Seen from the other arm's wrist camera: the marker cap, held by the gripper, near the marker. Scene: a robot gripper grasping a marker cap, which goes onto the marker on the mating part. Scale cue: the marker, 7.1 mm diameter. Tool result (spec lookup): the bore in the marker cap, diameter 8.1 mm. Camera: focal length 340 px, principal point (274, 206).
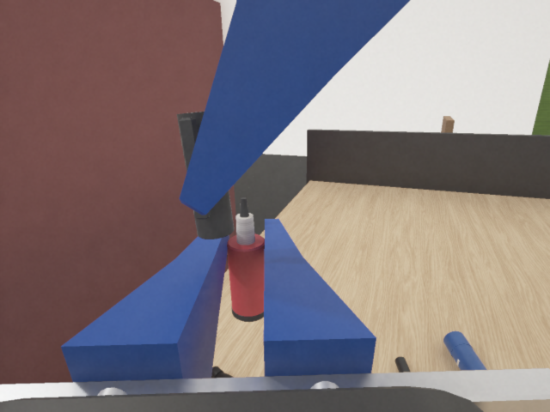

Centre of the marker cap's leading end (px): (216, 232)
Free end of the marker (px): (243, 198)
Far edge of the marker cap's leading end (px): (216, 226)
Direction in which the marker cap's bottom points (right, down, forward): [0.09, 0.95, 0.29]
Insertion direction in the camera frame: [0.02, 0.93, 0.36]
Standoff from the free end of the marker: 2.0 mm
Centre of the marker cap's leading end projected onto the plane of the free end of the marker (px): (216, 239)
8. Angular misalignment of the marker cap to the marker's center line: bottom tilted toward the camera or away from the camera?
Toward
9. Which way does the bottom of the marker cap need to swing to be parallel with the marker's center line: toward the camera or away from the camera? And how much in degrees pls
Away, 4.6°
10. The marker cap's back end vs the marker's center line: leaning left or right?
Left
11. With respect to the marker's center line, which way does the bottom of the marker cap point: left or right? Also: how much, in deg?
Right, 3.4°
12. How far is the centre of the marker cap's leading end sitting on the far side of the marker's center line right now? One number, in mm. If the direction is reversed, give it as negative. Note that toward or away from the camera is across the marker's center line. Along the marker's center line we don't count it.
-32.3
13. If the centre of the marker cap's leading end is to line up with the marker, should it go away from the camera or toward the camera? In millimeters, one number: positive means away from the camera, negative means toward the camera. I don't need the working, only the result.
32.3
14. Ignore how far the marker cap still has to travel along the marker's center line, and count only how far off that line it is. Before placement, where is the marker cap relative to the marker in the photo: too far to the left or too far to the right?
It's too far to the left.
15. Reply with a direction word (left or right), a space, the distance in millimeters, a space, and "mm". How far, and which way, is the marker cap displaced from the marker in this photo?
left 9.2 mm
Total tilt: 5.7°
